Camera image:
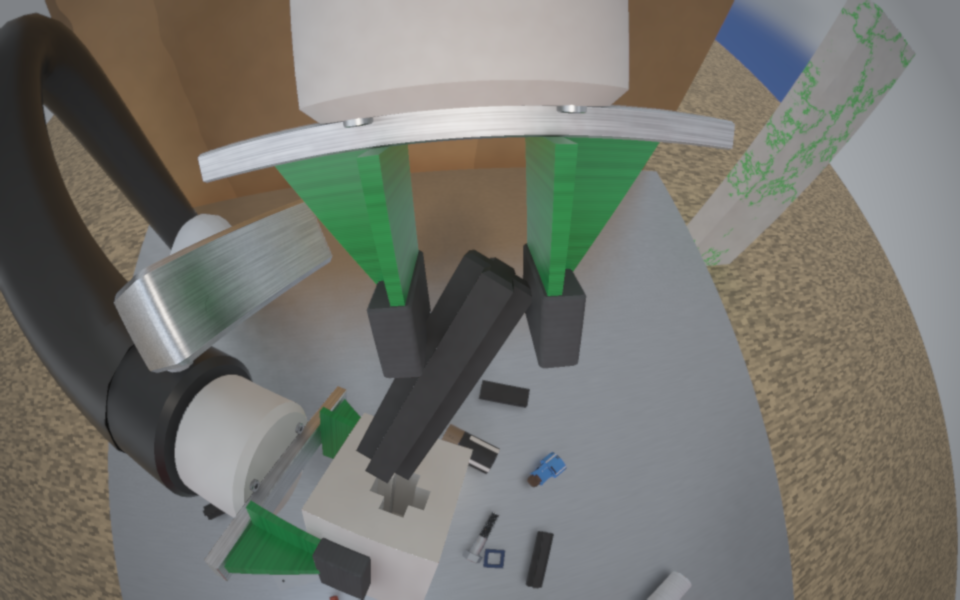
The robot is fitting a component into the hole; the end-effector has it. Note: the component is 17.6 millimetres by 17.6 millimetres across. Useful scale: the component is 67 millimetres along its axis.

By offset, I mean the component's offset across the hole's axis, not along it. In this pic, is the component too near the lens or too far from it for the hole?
Too far
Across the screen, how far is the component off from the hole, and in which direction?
6.0 mm to the left
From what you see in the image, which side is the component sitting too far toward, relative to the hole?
The left
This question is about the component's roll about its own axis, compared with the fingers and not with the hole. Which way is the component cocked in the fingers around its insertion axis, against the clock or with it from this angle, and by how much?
With the clock, 10°
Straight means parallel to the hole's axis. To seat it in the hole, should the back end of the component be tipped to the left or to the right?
left
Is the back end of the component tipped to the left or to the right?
right
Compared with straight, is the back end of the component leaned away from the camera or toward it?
Away from the camera
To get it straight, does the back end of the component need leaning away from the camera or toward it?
Toward the camera
